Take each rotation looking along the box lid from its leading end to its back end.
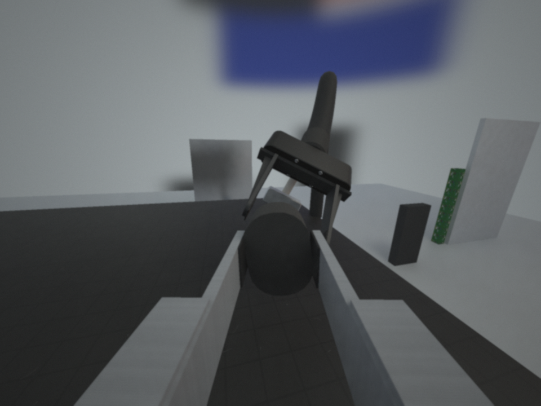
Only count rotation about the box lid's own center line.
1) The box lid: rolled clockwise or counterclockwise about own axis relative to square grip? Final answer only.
Clockwise

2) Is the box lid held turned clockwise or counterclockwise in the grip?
Clockwise
